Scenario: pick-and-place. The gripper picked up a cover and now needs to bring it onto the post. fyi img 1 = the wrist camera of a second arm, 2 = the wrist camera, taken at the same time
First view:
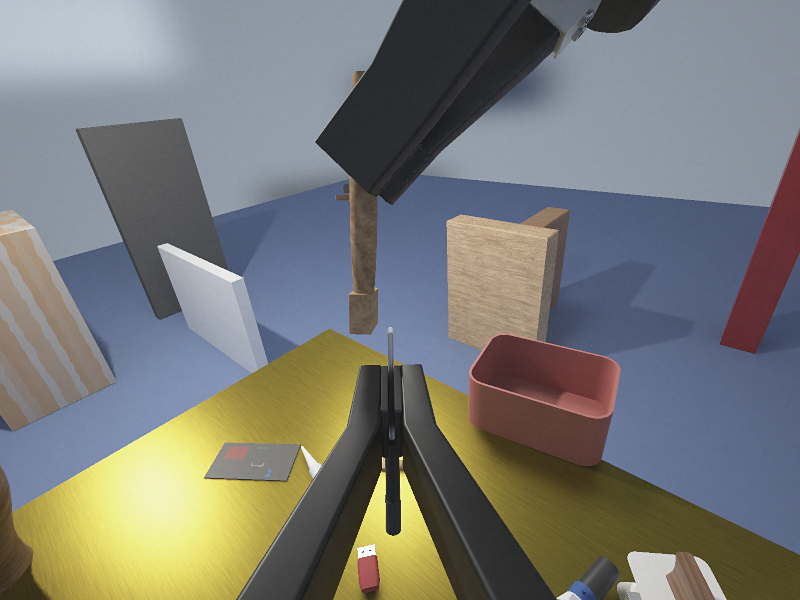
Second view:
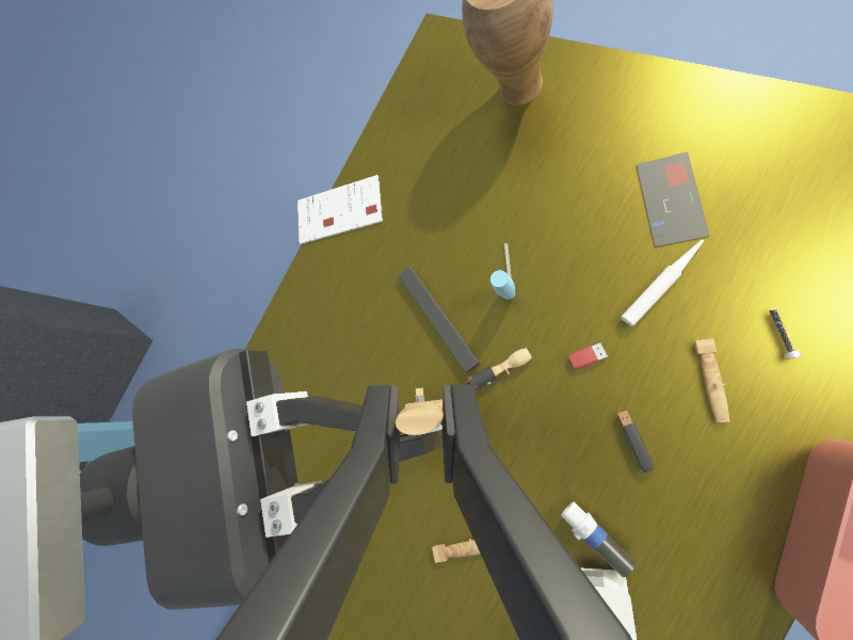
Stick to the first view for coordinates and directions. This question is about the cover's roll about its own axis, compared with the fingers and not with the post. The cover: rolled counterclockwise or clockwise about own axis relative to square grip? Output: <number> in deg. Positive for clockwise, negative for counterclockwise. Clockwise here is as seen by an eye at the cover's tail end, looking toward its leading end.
-6
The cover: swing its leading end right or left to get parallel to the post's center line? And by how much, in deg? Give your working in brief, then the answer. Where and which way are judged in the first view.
Leading end at (364, 328)
30 mm back along its center line: (363, 228)
If it were straight, that would be at (361, 229)
The difference has a component of 2.4 px right
At about 3.42 px/mm, that's 2.4 / 3.42 = 0.7 mm
Its tail end leans asin(0.7 / 30) = 1° that way, so its leading end points left
Answer: 1° right
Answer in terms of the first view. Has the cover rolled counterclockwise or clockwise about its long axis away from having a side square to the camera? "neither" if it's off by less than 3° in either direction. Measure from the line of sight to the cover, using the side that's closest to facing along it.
Clockwise
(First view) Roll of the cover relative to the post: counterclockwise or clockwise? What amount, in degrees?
6° clockwise
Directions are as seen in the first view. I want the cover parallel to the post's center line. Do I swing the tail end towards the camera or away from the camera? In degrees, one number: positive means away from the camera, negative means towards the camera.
3
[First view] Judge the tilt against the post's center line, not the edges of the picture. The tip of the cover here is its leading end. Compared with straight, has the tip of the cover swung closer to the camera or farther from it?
farther
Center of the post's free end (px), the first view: (390, 329)
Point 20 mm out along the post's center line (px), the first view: (389, 264)
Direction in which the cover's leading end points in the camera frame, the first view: [-0.01, 0.98, 0.18]
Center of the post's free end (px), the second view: (431, 429)
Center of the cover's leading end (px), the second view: (425, 409)
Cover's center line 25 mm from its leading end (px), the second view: (423, 412)
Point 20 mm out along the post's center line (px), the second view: (433, 432)
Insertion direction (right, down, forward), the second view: [-0.01, 0.21, 0.98]
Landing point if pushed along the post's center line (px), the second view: (425, 409)
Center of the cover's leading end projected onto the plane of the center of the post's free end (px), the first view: (364, 330)
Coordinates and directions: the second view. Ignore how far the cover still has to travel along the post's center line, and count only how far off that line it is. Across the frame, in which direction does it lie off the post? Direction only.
left
